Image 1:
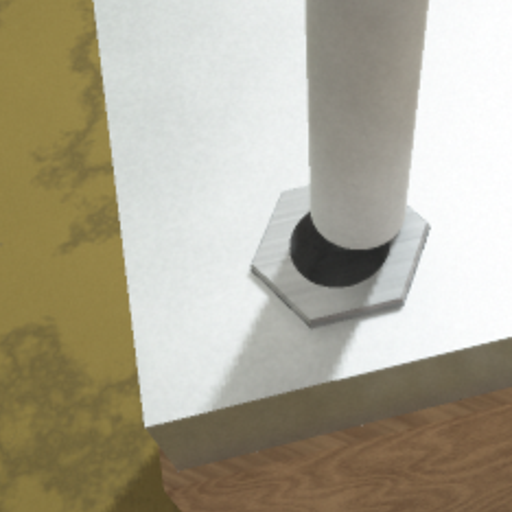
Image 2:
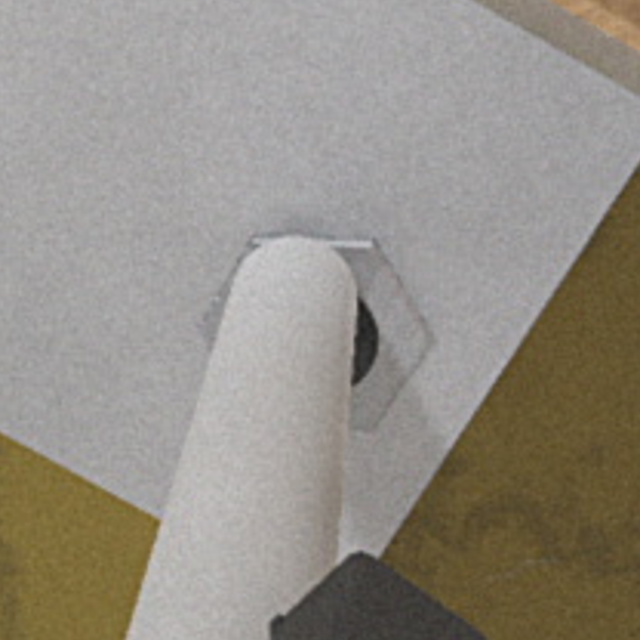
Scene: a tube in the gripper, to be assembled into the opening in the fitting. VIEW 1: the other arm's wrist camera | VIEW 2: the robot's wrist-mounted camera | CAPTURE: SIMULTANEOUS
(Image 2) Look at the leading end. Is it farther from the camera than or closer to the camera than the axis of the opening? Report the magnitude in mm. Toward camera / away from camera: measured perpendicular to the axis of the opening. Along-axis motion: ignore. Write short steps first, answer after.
Image 2: leading end at [294, 297], opening at [313, 337]
Image 1: leading end at [358, 208], opening at [340, 243]
Let g be the gap along the axis, d the offset away from image 2's camera, and s the offset to the right in image 2
s ≈ -3.0 mm
In image 2 it looks -3.0 mm out along the axis: 0.47 g + 0.88 d + 0.02 s = -3.0
In image 1 it looks 3.6 mm out along the axis: 0.53 g - 0.16 d - 0.83 s = 3.6
Solving: g = 0.9 mm, d = -3.8 mm
Answer: 3.8 mm closer
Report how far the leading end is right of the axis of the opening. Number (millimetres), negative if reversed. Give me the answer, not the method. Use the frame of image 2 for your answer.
-3.0
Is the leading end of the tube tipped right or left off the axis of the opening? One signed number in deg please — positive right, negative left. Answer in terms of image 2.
-3
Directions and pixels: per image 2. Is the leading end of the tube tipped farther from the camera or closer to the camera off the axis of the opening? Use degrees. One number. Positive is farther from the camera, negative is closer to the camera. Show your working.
Leading end at [294, 297]
50 mm back along its center line: [246, 553]
If it were straight, that would be at [179, 625]
The difference has a component of 84.3 px closer to the camera
At about 12.97 px/mm, that's 84.3 / 12.97 = 6.5 mm
Its rear end leans asin(6.5 / 50) = 7° that way, so its leading end points farther from the camera
Answer: +7
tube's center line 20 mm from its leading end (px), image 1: [362, 109]
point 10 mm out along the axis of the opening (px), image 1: [328, 198]
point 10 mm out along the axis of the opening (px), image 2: [298, 388]
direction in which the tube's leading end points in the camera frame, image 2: [-0.01, -0.16, 0.99]
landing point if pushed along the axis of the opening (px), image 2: [296, 292]
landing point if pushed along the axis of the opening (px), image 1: [359, 213]
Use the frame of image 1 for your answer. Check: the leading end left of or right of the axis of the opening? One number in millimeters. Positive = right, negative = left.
+3.2
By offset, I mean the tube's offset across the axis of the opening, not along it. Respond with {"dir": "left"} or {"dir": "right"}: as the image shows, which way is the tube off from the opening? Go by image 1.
{"dir": "right"}
